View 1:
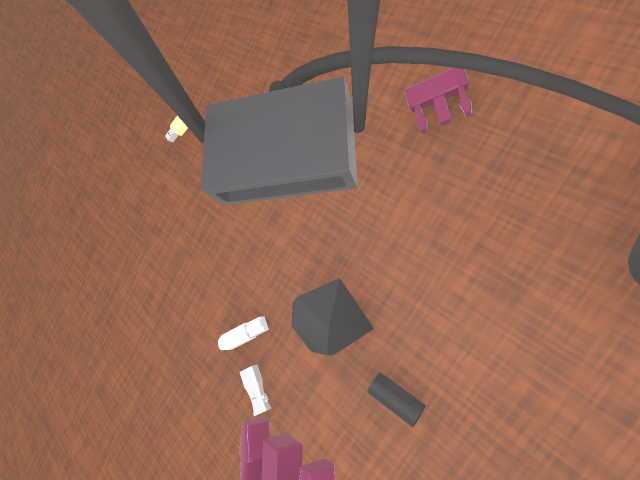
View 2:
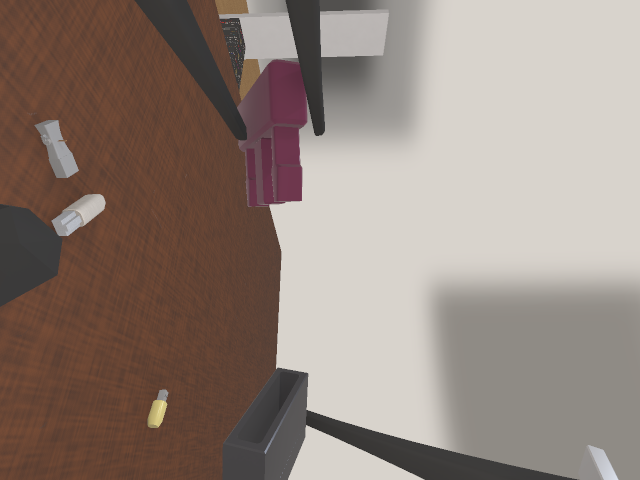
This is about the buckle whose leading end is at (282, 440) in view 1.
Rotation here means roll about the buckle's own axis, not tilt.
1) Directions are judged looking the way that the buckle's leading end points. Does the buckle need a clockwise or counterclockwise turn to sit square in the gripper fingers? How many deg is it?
30° clockwise
